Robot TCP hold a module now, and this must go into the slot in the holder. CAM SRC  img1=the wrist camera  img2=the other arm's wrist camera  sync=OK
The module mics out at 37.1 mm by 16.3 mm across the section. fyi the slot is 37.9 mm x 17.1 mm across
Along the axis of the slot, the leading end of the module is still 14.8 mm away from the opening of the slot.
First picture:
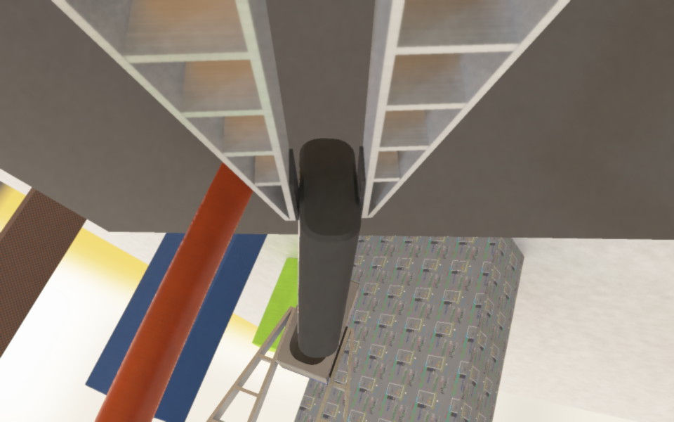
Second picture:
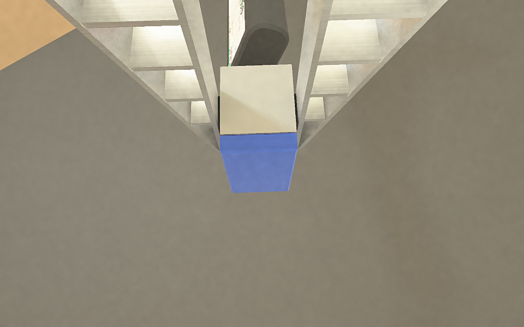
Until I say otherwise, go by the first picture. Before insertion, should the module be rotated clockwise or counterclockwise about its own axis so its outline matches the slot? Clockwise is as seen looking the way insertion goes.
Clockwise
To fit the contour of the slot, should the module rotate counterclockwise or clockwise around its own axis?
Clockwise
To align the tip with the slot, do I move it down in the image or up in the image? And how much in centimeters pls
0.0 cm
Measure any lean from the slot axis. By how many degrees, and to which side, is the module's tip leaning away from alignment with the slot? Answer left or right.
3.9 degrees, left
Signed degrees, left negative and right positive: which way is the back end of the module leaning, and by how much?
+3.9°
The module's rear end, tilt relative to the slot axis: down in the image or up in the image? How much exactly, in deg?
13.2 deg up
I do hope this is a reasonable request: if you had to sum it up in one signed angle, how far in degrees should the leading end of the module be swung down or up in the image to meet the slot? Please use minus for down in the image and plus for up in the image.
+13.2°
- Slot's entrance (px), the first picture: x=318, y=320
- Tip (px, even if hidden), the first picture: x=317, y=314
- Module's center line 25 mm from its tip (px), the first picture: x=320, y=285
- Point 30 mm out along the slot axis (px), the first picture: x=316, y=305
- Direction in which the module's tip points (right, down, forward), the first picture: [-0.07, 0.60, 0.80]
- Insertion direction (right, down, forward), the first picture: [0.00, 0.40, 0.92]
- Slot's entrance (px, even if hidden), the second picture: x=257, y=98
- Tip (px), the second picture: x=256, y=65
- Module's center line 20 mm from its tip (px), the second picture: x=254, y=32
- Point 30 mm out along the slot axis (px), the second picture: x=254, y=34
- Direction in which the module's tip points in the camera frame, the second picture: [0.05, 0.83, -0.56]
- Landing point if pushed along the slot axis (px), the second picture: x=257, y=98
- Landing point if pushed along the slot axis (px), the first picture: x=318, y=321
